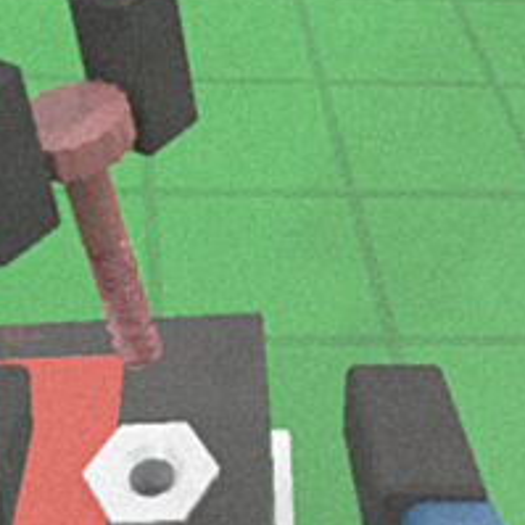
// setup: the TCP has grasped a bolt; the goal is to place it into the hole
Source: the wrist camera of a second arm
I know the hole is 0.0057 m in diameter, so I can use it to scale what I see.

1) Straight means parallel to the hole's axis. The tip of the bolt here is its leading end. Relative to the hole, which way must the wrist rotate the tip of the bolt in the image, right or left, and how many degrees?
Left, 5 degrees

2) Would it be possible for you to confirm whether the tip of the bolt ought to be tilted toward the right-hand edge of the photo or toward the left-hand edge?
It ought to be tilted toward the left-hand edge.

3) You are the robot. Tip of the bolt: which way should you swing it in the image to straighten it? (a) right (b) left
b

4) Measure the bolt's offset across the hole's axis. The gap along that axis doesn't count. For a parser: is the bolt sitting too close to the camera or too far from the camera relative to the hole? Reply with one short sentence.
It is too far from the camera.

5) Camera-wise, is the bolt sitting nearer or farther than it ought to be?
farther

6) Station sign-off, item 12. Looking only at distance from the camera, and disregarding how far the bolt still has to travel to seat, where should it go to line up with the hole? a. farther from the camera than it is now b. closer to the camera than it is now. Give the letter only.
b

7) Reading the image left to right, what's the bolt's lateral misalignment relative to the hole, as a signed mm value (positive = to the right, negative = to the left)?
+1.1 mm

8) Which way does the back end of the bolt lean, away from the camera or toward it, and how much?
Away from the camera, 2 degrees.

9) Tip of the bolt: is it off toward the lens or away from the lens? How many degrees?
Toward the lens, 2°
